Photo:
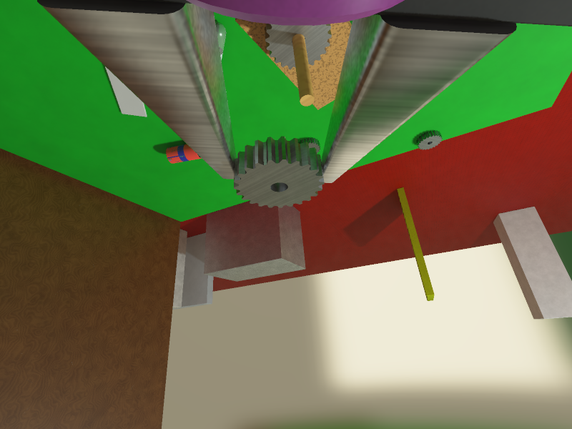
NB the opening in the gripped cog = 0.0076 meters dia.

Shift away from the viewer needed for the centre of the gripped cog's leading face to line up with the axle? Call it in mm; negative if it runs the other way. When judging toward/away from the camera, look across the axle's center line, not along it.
3
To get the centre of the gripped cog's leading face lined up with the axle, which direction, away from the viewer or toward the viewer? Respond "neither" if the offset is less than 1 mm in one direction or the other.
away
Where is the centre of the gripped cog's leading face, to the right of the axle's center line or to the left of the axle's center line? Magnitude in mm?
left, 17 mm
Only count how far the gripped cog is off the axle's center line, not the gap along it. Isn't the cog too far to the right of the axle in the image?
No
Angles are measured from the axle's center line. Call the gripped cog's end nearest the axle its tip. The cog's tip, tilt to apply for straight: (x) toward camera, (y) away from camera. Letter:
x
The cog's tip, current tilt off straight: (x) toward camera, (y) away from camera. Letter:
y
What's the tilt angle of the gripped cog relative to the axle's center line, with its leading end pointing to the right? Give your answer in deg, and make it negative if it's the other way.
1
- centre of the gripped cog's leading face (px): (278,166)
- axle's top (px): (307,100)
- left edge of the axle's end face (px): (300,101)
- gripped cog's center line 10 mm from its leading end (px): (279,185)
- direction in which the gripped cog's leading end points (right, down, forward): [-0.05, -0.90, 0.43]
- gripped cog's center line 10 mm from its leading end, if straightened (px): (279,185)
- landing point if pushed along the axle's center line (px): (273,101)
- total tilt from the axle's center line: 2°
